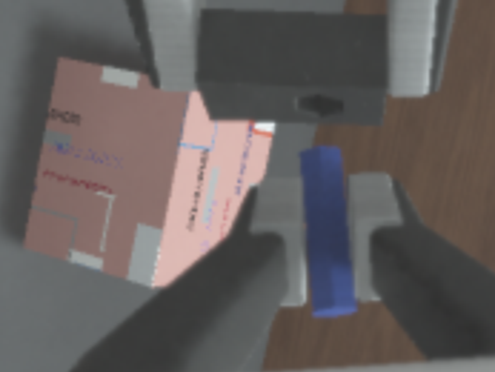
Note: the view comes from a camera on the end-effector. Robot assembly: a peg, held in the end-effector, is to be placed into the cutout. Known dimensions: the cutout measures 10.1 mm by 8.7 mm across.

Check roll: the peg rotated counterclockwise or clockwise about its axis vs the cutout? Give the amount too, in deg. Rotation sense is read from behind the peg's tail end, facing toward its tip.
Hard to tell from this view: somewhere between 17.0° clockwise and 12.0° counterclockwise. A closer look or another angle would help.
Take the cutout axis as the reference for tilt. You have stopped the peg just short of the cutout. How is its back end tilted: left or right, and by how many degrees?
Right, 6.6°
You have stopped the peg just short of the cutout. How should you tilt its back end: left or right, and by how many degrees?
Left, 6.6°
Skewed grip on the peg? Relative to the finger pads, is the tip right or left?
Left
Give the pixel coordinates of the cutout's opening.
(318, 106)
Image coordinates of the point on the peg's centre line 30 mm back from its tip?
(333, 300)
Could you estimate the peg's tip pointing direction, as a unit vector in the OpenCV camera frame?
[-0.11, -0.95, 0.28]
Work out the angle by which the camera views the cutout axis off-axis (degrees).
66.0°
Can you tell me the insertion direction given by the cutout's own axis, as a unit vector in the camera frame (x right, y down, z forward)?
[0.00, -0.96, 0.28]
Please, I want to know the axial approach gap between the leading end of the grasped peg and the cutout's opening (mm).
9.6 mm
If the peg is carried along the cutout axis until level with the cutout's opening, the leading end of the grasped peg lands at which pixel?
(321, 110)
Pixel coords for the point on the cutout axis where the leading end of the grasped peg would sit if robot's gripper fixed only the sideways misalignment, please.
(317, 150)
